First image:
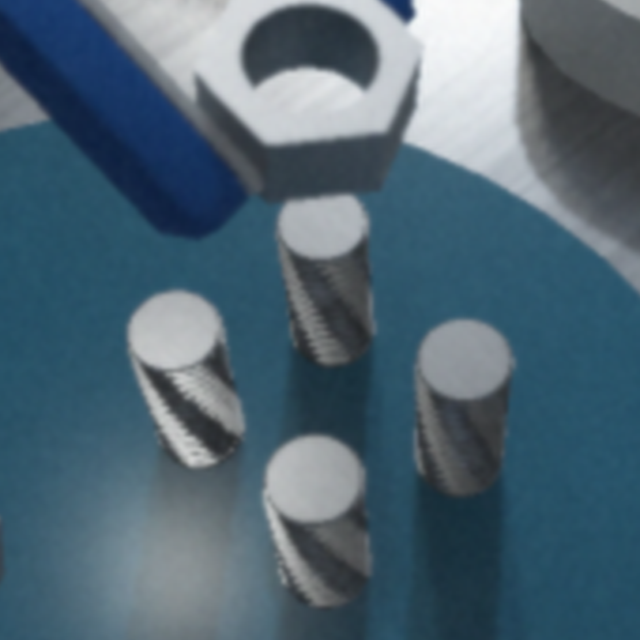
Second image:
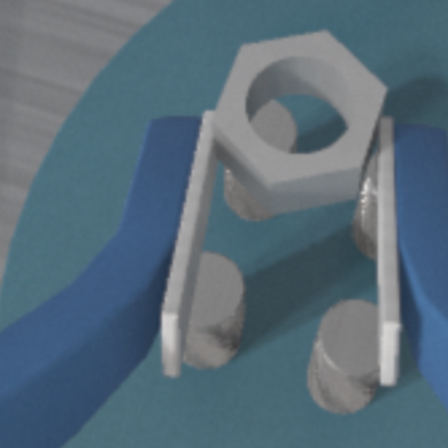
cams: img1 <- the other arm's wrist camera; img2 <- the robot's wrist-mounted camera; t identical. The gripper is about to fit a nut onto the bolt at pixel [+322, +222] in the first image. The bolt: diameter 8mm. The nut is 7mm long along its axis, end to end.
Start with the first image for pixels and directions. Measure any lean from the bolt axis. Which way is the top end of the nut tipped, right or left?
It's tipped right.

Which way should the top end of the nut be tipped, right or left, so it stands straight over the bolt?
It should be tipped left.

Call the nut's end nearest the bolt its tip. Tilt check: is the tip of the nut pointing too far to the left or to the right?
left

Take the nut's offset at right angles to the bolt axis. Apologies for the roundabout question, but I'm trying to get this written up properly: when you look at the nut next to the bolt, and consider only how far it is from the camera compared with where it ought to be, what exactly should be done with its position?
Move it farther from the camera

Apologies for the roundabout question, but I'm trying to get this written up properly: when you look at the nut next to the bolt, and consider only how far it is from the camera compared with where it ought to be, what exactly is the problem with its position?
It's too close to the camera
